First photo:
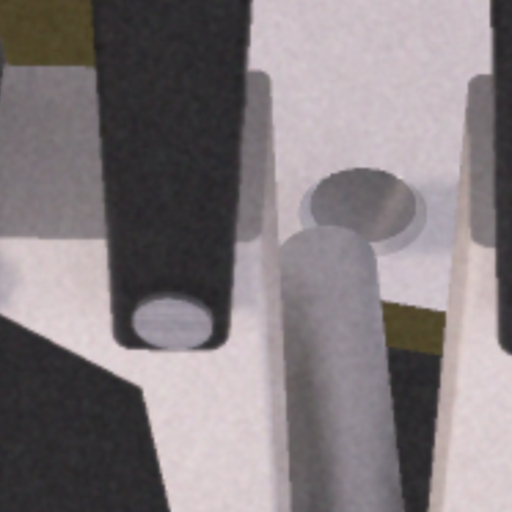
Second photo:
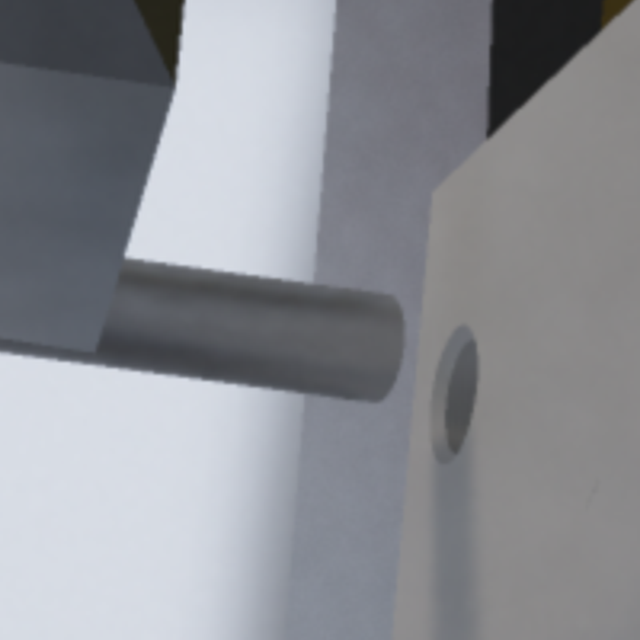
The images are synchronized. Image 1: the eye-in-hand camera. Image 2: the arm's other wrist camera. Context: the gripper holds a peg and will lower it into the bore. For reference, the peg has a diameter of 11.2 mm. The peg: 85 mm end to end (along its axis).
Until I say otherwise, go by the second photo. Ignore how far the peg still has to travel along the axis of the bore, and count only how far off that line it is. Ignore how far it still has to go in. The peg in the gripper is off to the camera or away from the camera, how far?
Away from the camera, 2 mm.
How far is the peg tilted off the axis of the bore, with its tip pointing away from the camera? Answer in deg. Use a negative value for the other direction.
+8.4
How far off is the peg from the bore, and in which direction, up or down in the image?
3 mm up
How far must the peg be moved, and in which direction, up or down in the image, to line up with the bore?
3 mm down
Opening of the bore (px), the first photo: [362, 214]
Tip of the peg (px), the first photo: [324, 266]
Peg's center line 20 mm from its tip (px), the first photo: [336, 402]
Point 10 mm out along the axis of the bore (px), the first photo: [361, 285]
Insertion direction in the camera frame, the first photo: [0.03, -0.88, 0.47]
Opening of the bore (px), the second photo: [452, 394]
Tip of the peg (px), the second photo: [380, 348]
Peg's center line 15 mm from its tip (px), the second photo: [237, 329]
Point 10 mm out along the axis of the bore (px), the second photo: [352, 378]
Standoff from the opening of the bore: 7 mm
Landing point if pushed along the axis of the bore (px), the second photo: [452, 360]
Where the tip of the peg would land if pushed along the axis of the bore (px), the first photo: [326, 215]
